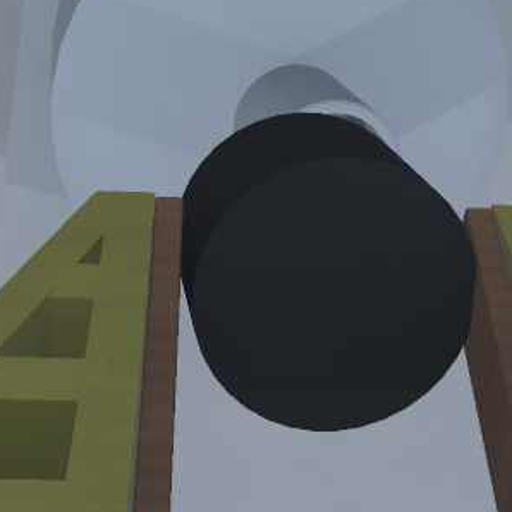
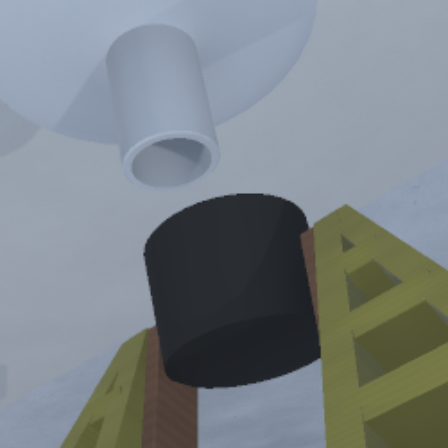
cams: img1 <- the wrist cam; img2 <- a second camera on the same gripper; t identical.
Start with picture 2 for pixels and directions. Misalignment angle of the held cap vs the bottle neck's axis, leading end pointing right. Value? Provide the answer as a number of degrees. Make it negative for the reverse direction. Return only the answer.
-1
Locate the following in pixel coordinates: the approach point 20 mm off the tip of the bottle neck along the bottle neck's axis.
(201, 318)
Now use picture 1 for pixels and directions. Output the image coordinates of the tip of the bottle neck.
(333, 170)
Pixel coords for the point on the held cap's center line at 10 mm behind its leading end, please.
(327, 281)
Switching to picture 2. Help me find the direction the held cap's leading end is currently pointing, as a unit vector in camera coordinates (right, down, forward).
[-0.20, -0.87, 0.45]
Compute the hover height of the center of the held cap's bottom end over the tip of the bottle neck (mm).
13 mm
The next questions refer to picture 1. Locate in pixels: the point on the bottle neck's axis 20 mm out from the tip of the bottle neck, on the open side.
(399, 249)
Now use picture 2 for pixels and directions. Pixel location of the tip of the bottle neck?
(171, 163)
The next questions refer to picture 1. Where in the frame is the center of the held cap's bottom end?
(298, 233)
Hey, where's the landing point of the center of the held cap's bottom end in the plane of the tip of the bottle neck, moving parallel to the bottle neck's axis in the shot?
(267, 182)
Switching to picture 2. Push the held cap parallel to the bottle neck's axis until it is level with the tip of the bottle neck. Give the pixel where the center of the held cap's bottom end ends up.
(203, 138)
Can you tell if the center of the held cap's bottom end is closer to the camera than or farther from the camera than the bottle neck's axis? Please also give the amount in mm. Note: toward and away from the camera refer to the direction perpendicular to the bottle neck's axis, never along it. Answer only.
closer, 4 mm
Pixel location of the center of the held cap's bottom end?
(225, 239)
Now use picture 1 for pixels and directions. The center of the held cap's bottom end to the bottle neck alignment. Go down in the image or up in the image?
up
